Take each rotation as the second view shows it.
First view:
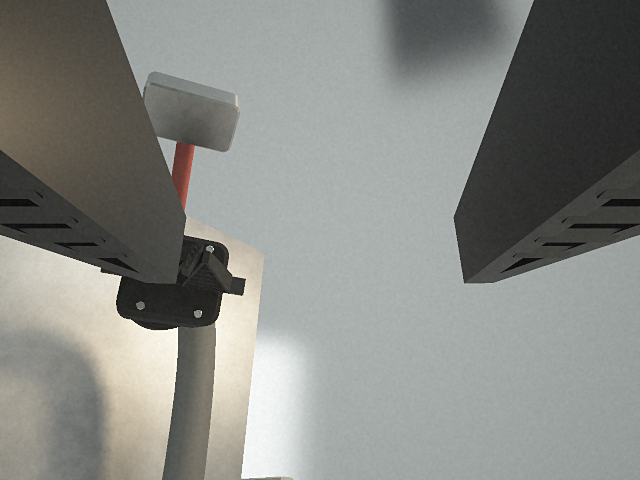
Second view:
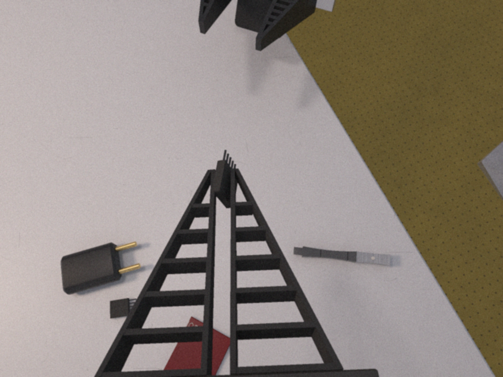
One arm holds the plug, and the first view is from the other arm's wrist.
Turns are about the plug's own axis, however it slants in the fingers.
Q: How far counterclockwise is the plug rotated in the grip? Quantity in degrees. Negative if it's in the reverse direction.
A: 20
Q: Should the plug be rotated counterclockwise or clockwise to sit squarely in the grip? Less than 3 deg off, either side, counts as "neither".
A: Clockwise
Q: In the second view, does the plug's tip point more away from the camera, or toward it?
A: Away
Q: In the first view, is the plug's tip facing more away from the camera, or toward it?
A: Toward
